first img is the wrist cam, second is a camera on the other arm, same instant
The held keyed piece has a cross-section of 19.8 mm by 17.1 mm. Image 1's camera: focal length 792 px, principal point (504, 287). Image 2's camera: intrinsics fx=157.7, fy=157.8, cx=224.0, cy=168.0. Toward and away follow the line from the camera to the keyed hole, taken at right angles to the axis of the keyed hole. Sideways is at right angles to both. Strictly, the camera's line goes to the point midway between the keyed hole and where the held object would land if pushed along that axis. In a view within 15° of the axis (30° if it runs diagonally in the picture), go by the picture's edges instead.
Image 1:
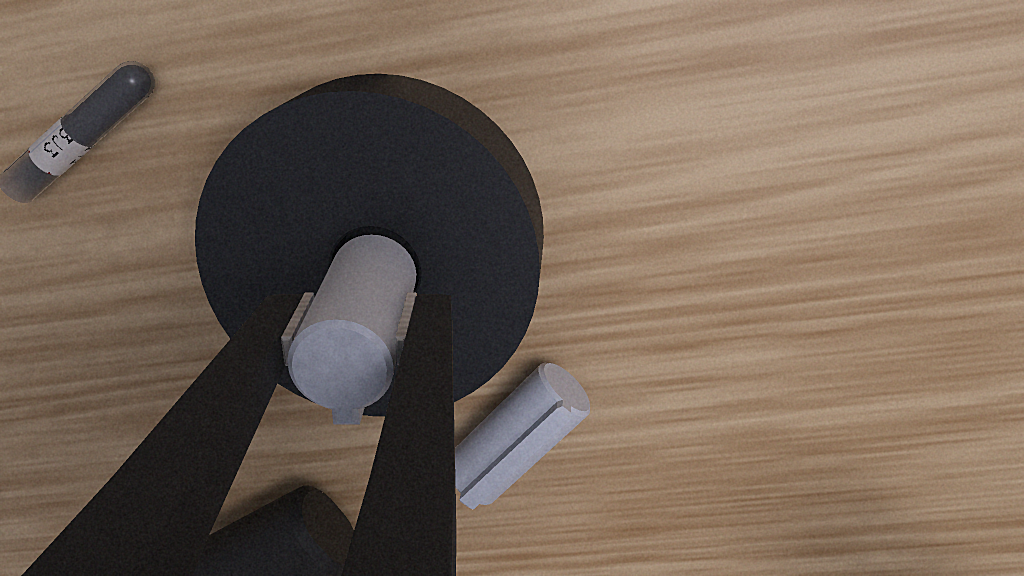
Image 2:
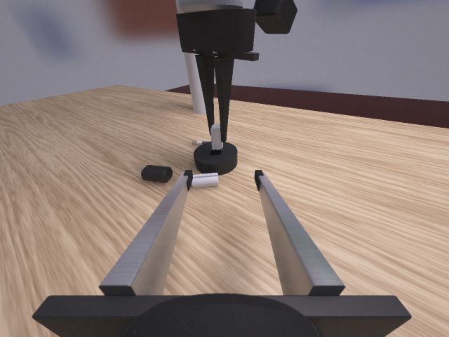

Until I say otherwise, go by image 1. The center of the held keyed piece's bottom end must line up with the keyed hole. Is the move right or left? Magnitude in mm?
Left, 0.2 mm
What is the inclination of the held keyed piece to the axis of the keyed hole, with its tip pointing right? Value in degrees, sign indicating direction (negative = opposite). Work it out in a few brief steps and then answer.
Tip at (375, 271)
30 mm back along its center line: (348, 343)
If it were straight, that would be at (334, 338)
The difference has a component of 15.2 px right
At about 5.94 px/mm, that's 15.2 / 5.94 = 2.6 mm
Its tail end leans asin(2.6 / 30) = 5° that way, so its tip points left
=> -5
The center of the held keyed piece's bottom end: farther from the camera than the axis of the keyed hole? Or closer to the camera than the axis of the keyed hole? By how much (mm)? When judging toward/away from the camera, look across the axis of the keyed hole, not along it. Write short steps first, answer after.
Image 1: tip at (375, 271), keyed hole at (374, 270)
Image 2: tip at (217, 147), keyed hole at (215, 152)
Let g be the gap along the axis, d the offset away from image 1's camera, and s the offset to the right in image 1
s ≈ 0.2 mm
In image 1 it looks 0.2 mm out along the axis: 0.44 g + 0.9 d = 0.2
In image 2 it looks 7.6 mm out along the axis: 0.86 g - 0.06 d - 0.51 s = 7.6
Solving: g = 8.7 mm, d = -4.0 mm
=> Closer, 4.0 mm
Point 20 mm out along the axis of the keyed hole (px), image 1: (350, 309)
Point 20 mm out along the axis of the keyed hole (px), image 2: (214, 141)
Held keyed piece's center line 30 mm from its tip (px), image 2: (217, 131)
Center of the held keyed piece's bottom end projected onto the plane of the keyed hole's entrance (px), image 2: (218, 151)
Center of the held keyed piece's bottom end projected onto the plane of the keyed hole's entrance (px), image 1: (384, 256)
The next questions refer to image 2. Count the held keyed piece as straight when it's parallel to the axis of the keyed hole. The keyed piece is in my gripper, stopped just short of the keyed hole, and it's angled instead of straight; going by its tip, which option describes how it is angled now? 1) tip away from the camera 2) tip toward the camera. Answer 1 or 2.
1
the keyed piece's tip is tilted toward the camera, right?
no
